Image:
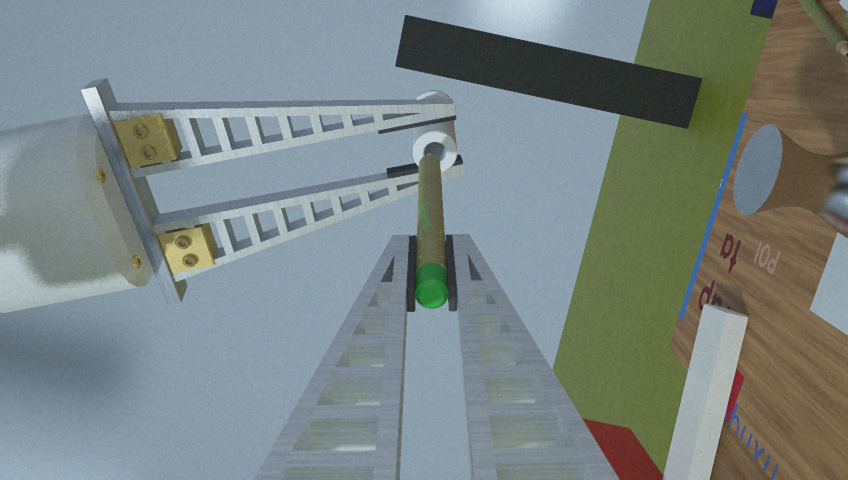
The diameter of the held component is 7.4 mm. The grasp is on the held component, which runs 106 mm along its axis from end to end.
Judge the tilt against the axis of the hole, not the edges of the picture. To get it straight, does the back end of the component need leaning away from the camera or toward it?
Away from the camera
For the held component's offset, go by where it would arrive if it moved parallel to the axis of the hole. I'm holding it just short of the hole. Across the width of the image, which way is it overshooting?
To the left.
